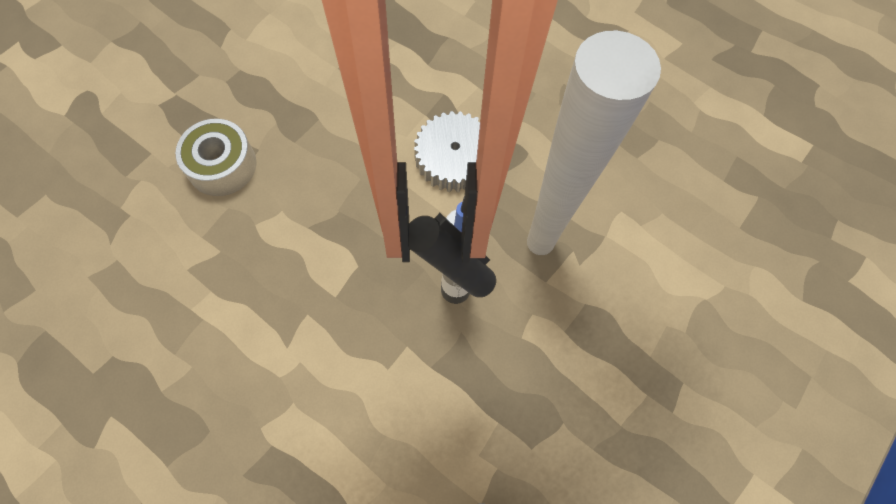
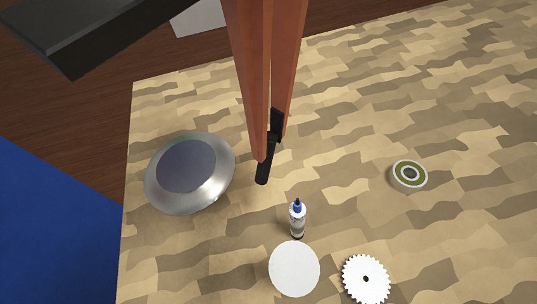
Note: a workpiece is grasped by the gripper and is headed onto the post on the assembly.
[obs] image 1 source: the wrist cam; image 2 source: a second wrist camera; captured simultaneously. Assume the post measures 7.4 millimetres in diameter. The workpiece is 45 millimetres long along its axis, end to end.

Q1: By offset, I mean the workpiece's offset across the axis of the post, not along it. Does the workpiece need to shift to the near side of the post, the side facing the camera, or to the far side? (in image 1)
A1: far
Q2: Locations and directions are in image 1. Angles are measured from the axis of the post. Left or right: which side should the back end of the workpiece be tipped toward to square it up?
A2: Right
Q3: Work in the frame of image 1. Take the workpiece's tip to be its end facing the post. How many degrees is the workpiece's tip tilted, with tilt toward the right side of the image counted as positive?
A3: 25°
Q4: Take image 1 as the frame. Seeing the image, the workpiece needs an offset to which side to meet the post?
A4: The left
